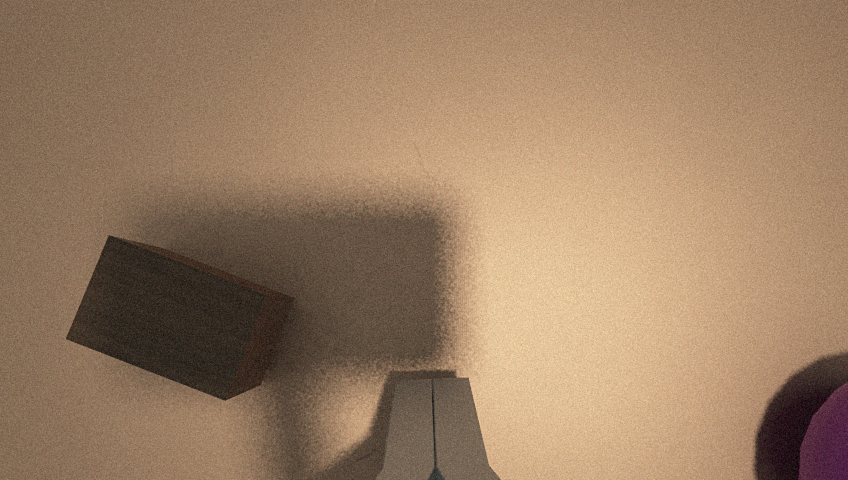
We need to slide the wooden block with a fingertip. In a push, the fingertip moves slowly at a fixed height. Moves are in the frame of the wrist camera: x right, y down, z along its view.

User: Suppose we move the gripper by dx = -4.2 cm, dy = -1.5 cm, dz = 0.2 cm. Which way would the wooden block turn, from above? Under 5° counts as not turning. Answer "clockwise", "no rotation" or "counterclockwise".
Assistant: no rotation
